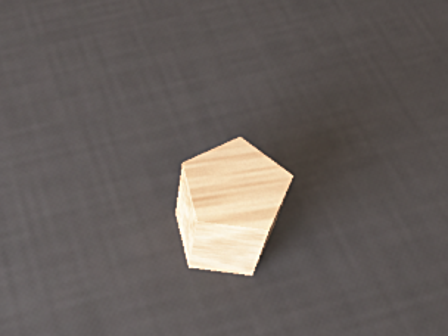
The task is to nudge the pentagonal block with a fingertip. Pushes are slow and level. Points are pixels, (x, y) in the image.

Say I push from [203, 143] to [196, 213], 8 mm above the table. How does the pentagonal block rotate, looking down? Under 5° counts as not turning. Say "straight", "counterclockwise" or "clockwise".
counterclockwise
